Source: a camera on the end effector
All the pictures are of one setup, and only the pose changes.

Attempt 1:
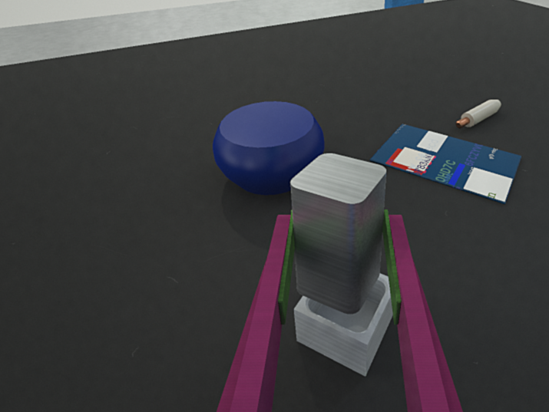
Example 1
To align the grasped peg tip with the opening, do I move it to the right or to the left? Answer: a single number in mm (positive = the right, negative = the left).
3.0
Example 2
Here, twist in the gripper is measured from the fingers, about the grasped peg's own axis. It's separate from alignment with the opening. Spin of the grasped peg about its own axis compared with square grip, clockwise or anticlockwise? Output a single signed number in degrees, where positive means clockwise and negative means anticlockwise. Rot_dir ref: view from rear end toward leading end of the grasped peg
27.0
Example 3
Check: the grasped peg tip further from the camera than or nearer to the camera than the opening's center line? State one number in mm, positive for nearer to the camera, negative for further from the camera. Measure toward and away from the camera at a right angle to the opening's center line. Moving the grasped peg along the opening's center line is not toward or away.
3.0
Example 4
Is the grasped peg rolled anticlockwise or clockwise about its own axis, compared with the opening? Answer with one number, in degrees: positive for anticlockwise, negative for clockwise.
0.3
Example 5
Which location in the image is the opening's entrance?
x=347, y=294
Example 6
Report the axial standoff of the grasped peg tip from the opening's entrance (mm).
11.8 mm

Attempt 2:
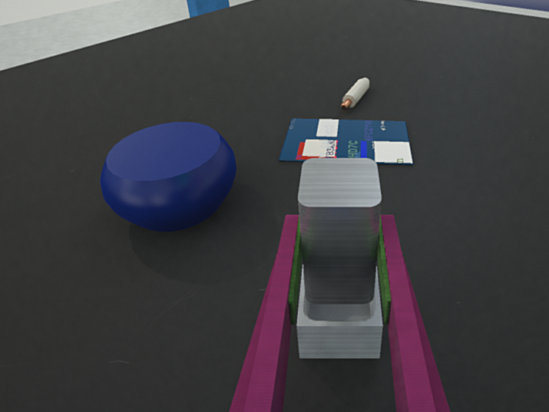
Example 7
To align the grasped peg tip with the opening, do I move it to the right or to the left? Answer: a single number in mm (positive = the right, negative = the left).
0.0
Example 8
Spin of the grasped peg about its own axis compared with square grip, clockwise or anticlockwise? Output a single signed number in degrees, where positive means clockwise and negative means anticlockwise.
0.0
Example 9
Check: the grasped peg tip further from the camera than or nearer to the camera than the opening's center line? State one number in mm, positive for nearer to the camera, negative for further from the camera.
0.0
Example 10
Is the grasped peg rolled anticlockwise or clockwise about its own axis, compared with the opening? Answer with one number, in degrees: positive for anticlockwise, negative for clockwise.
0.0
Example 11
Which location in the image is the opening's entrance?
x=339, y=289
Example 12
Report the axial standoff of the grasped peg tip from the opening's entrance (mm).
7.9 mm

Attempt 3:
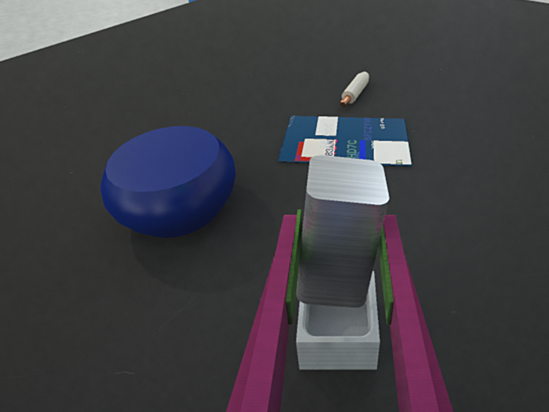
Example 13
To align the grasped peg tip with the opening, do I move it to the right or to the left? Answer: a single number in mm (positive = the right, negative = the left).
2.2
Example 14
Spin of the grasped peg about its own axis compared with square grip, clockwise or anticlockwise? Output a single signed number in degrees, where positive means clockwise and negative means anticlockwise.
-0.4
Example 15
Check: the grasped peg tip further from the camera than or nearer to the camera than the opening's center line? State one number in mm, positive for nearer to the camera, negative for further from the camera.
-0.1
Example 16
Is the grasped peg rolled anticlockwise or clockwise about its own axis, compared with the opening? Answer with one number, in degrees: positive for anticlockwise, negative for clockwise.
0.0
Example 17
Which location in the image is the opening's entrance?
x=338, y=303
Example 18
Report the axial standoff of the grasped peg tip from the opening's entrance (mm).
15.6 mm

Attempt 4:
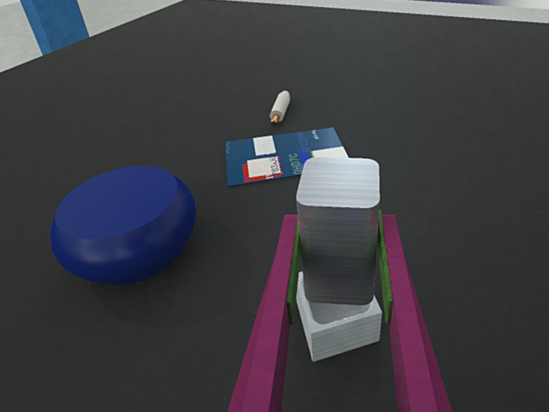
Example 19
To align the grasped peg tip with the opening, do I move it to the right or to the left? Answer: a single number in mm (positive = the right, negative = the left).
-1.7
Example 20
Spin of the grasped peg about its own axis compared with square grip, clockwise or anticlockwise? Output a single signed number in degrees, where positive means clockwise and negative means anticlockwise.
4.1
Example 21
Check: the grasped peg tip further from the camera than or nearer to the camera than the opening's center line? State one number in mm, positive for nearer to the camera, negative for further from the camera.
11.5
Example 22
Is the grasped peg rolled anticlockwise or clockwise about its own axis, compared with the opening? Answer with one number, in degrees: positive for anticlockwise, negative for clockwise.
-22.0
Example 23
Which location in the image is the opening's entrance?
x=336, y=292
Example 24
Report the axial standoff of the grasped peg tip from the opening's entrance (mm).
24.8 mm

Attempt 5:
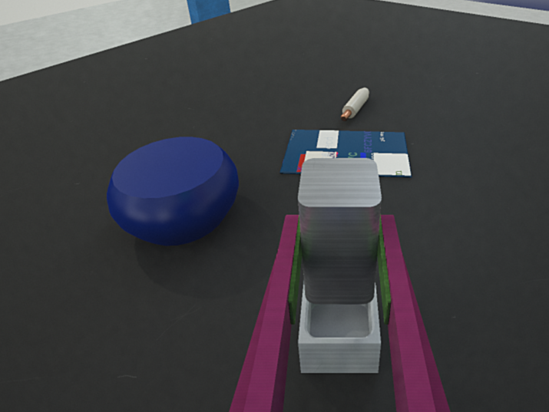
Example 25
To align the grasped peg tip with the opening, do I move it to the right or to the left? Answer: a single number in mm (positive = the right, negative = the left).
-0.1
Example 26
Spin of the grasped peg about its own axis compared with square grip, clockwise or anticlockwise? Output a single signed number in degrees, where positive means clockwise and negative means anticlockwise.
0.0
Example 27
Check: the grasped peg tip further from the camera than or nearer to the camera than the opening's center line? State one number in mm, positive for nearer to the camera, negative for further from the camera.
0.0
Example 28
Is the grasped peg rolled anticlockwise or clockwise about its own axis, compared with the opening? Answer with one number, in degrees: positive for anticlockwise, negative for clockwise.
0.0
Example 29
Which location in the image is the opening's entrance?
x=339, y=306
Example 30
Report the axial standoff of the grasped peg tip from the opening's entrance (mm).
17.7 mm

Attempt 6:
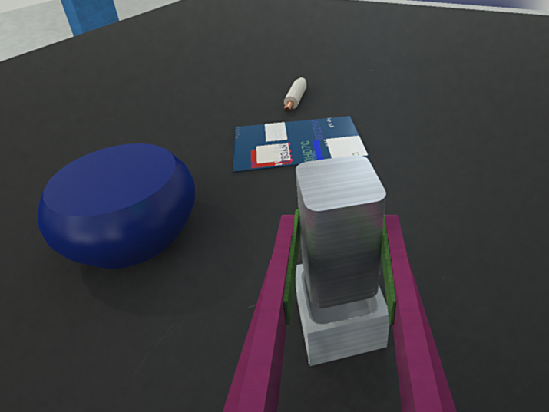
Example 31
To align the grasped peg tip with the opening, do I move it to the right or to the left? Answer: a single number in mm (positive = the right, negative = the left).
0.1
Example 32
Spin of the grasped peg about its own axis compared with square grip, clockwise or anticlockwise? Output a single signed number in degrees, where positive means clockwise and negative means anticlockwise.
-14.1
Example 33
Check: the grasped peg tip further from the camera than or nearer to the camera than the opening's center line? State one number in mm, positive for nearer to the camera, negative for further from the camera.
0.0
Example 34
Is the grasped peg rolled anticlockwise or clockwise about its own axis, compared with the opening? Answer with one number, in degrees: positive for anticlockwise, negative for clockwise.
0.0
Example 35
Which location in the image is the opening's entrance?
x=339, y=288
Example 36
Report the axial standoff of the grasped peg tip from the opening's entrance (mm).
7.3 mm

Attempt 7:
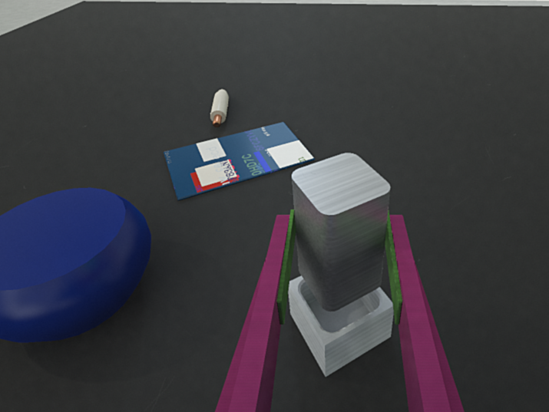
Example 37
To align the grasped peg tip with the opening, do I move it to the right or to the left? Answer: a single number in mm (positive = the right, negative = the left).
0.0
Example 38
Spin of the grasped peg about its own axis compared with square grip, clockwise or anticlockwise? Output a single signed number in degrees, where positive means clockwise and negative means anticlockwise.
-31.3
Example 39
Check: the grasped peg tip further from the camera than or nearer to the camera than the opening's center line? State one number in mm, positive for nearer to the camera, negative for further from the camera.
0.0
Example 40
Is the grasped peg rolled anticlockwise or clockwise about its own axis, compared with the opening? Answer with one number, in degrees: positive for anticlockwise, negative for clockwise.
0.0
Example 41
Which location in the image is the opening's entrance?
x=339, y=293
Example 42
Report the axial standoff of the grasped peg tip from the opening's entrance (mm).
10.3 mm
